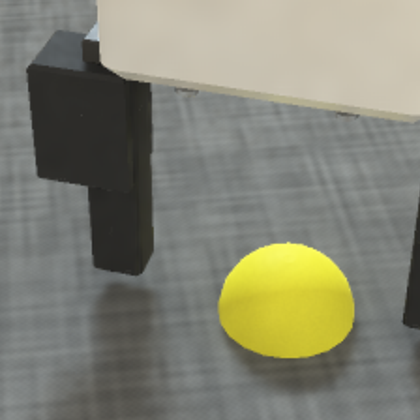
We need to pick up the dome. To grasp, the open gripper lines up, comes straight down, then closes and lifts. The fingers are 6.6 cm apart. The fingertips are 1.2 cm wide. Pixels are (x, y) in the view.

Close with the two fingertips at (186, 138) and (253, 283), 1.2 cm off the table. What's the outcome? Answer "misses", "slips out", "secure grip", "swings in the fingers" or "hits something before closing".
hits something before closing
